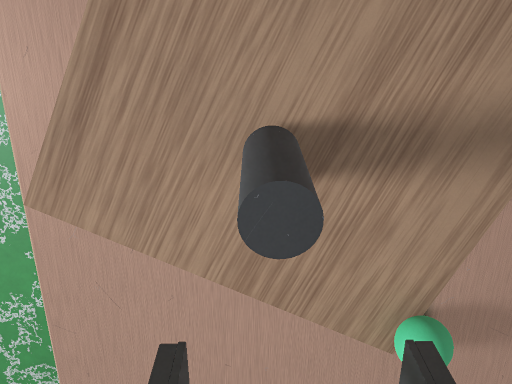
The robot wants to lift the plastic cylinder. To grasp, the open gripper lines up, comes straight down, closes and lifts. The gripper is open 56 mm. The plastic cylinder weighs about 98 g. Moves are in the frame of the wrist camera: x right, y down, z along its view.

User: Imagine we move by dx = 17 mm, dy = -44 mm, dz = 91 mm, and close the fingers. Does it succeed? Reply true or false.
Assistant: false
